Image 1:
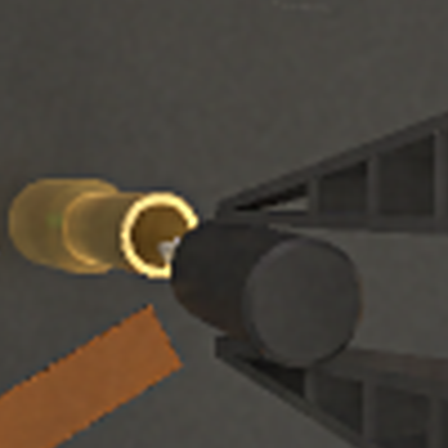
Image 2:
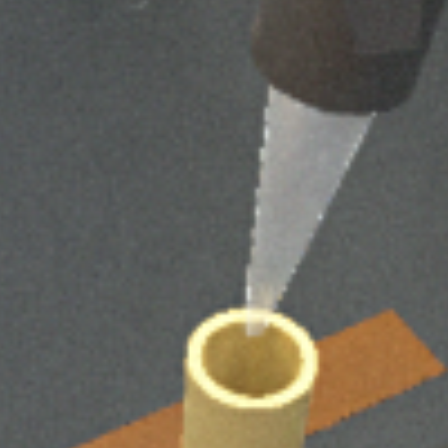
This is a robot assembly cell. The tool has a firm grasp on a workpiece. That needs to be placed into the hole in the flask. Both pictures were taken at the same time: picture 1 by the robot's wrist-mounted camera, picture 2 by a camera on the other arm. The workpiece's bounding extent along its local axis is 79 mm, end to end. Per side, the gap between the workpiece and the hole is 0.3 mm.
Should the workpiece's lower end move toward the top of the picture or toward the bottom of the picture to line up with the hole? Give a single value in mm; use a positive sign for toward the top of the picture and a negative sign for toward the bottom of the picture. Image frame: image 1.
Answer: +2
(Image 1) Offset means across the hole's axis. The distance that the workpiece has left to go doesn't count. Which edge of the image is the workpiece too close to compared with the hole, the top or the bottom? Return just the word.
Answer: bottom
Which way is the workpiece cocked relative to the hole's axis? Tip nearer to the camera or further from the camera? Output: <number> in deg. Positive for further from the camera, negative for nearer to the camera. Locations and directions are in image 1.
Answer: +7
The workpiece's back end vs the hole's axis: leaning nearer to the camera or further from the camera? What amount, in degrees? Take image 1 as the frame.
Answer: Nearer, 7°
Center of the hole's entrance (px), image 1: (160, 235)
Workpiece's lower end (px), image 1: (164, 248)
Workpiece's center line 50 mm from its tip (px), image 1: (241, 278)
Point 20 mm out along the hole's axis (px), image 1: (201, 240)
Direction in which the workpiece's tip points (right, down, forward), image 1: [-0.14, -0.04, 0.99]
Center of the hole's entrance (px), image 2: (252, 357)
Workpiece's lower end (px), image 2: (252, 330)
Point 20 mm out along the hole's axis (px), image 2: (266, 237)
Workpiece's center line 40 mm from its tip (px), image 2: (337, 49)
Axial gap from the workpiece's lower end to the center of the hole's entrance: 2 mm
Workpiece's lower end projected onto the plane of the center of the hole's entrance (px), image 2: (251, 342)
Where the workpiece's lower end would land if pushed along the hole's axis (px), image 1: (160, 248)
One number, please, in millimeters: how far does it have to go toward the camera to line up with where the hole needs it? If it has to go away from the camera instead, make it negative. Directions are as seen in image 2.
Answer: +2 mm
